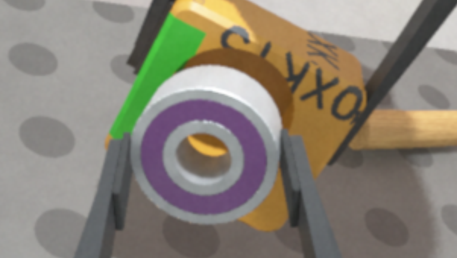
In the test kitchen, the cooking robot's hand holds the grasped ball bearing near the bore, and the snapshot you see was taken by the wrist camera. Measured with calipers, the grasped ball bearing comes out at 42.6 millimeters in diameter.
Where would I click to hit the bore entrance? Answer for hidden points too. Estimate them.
(229, 107)
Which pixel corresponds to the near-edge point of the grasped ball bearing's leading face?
(228, 68)
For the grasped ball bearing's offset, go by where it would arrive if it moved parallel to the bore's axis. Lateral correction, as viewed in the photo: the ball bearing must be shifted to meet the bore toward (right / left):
Right
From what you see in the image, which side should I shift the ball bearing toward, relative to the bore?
The right
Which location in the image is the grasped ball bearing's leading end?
(212, 131)
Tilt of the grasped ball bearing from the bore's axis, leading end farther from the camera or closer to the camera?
Farther
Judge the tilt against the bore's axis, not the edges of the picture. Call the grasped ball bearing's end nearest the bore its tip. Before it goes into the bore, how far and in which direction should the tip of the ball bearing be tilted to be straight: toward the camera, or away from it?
6.9° toward the camera
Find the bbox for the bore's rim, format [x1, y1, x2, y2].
[164, 48, 293, 162]
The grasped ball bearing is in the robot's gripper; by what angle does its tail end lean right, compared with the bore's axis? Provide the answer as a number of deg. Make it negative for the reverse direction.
-1.8
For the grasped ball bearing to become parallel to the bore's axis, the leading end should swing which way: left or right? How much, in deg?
Left, 1.8 deg
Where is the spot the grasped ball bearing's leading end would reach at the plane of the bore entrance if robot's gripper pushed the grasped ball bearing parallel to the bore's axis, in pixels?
(219, 106)
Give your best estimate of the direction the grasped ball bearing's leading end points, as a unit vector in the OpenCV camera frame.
[0.15, -0.21, 0.97]
